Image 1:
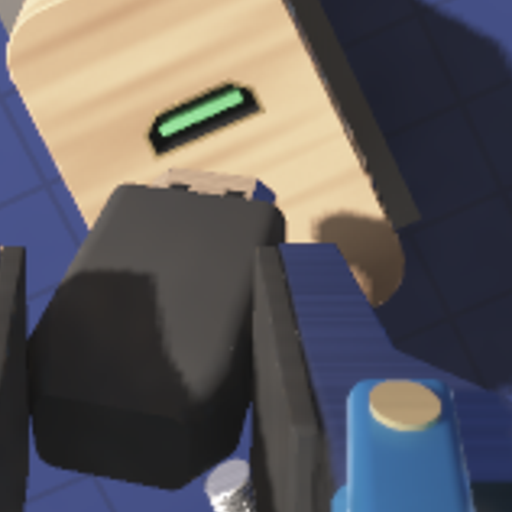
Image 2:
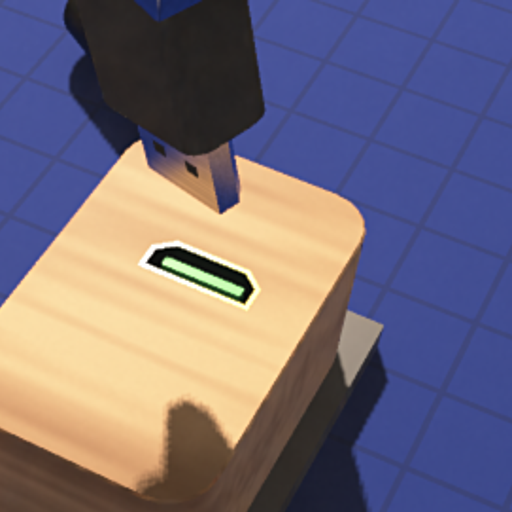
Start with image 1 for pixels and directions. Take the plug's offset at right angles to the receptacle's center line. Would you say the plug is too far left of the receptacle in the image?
No
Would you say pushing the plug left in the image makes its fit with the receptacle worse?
No
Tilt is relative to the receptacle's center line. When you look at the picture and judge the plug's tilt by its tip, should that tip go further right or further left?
The tip should go further left.
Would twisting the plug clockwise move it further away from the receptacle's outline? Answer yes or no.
Yes
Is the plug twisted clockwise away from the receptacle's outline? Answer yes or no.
Yes
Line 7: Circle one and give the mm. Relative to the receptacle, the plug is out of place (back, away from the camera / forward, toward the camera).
Back, away from the camera, 2.4 mm
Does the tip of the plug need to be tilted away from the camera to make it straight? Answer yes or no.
yes
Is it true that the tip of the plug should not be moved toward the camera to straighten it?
Yes
